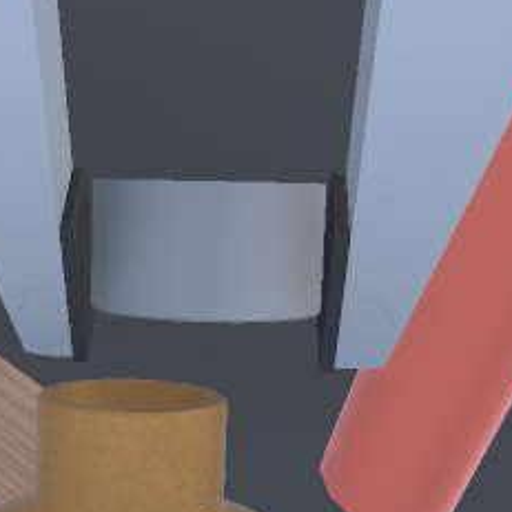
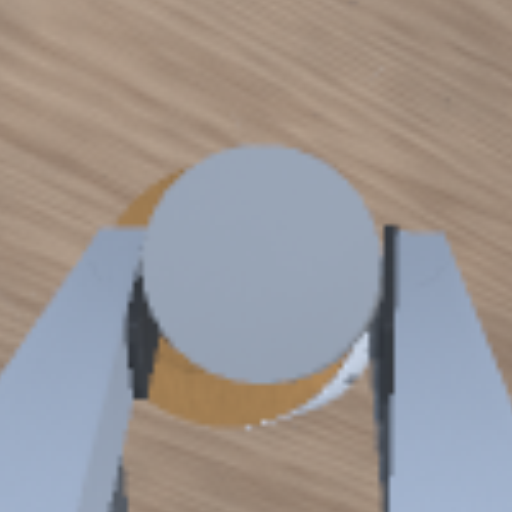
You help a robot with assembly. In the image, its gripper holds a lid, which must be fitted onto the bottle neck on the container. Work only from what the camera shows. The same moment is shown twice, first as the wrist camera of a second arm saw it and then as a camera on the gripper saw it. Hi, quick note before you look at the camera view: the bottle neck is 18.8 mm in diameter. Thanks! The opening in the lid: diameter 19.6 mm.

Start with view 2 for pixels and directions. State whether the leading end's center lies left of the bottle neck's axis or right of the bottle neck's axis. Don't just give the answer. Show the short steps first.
Leading end at [272, 271], bottle neck at [215, 287]
Gap along the axis ≈ 8.6 mm
Pushed straight on, it lands at [279, 276]
Its miss has a component of 64.6 px right
Scale that way ≈ 9.53 px/mm
Offset = 64.6 / 9.53 = 6.8 mm
Final answer: right
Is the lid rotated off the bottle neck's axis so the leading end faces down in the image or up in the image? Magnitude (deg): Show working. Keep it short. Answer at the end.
Leading end at [272, 271]
10 mm back along its center line: [263, 265]
If it were straight, that would be at [263, 265]
The difference has a component of 0.0 px up in the image
At about 10.55 px/mm, that's 0.0 / 10.55 = 0.0 mm
Its rear end leans asin(0.0 / 10) = 0° that way
Final answer: 0°
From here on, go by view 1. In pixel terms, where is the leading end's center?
[204, 309]
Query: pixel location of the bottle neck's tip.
[131, 394]
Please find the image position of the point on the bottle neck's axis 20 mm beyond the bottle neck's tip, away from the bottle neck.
[137, 191]
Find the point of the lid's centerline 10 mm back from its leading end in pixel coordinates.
[207, 207]
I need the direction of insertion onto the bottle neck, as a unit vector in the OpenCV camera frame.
[-0.02, 0.99, 0.11]
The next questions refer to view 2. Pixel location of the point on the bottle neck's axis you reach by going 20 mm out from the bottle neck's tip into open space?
[190, 276]
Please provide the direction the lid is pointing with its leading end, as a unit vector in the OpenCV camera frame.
[-0.02, 0.04, 1.00]
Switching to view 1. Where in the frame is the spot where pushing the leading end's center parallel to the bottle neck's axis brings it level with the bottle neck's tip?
[201, 395]
